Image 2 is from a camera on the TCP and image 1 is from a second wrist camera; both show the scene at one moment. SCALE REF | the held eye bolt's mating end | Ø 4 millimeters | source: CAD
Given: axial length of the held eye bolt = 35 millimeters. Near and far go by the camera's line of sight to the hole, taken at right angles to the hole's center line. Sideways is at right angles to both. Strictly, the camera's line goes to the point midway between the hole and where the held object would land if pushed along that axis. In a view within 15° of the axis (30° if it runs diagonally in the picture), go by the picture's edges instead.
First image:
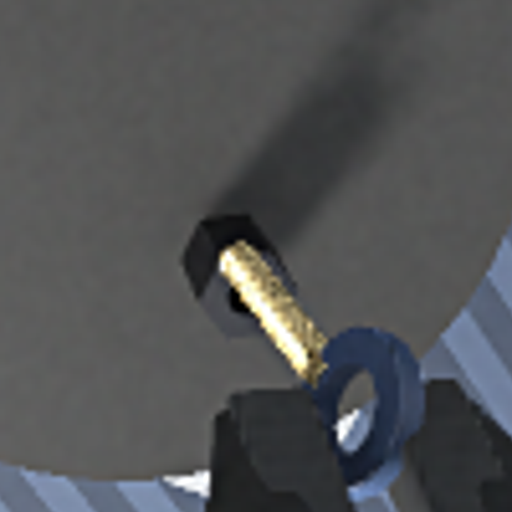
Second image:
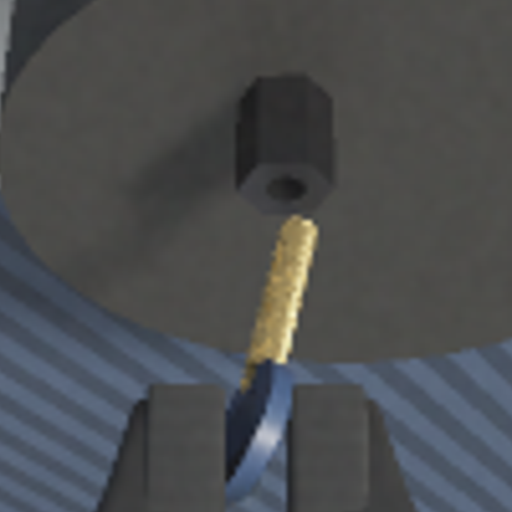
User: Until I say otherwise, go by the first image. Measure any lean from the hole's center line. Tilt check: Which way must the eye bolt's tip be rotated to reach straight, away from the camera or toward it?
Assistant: The tip must be rotated 13° away from the camera.

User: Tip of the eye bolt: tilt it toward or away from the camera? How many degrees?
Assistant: Away, 13°

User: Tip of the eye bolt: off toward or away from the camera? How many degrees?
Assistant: Toward, 13°

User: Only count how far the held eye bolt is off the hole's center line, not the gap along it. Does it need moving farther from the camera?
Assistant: Yes.

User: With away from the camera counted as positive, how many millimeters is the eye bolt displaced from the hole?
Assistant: -5.3 mm

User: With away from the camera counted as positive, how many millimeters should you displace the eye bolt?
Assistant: 5.3 mm

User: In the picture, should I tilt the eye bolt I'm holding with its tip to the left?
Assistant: No
